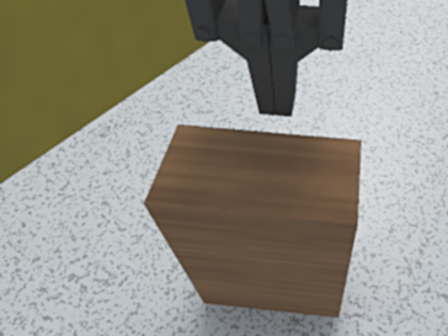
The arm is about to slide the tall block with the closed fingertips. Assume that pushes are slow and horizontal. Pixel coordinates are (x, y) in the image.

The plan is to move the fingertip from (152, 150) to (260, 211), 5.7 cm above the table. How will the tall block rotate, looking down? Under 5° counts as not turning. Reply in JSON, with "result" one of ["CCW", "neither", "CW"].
{"result": "neither"}

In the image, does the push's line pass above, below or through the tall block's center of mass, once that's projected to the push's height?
Through it

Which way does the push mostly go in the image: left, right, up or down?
right
